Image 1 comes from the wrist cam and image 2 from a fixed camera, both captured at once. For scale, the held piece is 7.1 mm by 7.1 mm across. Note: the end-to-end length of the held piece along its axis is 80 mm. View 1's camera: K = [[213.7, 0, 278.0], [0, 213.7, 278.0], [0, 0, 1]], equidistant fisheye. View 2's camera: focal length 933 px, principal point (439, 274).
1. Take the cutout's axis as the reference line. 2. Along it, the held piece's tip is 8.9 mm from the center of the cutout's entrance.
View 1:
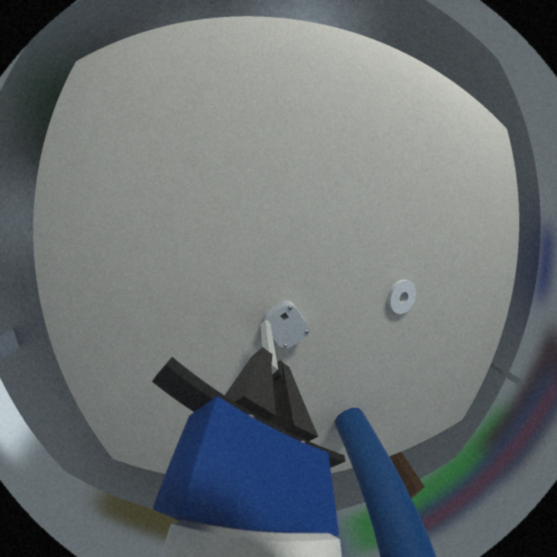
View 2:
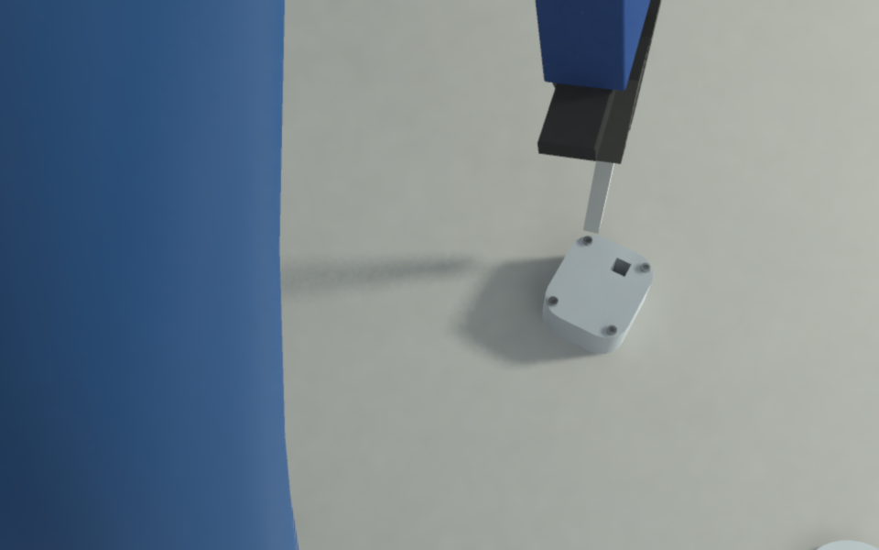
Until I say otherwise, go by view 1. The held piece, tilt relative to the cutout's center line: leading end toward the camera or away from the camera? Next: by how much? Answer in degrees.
Toward, 0.4 deg

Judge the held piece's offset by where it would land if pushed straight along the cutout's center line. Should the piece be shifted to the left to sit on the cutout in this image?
No

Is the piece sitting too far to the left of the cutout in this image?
Yes

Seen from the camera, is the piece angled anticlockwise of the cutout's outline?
Yes
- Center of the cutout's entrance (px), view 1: (284, 316)
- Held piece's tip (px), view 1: (265, 324)
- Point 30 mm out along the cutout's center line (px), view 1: (288, 328)
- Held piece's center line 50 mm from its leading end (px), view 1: (268, 348)
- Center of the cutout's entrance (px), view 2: (620, 267)
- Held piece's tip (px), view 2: (592, 225)
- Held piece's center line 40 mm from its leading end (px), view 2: (602, 177)
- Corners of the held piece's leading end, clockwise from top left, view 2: (586, 217), (601, 221), (598, 233), (583, 230)
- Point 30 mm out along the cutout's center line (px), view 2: (630, 234)
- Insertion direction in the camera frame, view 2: [0.03, 0.45, 0.89]
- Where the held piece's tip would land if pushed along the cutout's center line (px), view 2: (590, 235)
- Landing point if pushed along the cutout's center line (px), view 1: (265, 320)

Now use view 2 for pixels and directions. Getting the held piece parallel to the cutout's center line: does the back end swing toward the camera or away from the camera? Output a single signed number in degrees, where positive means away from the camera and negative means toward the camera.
-0.1

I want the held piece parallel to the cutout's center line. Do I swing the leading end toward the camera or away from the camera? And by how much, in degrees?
Away, 0.1 deg

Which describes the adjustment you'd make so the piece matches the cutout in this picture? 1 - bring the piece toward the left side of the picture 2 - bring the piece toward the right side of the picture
2

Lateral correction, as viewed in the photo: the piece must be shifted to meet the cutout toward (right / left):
Right
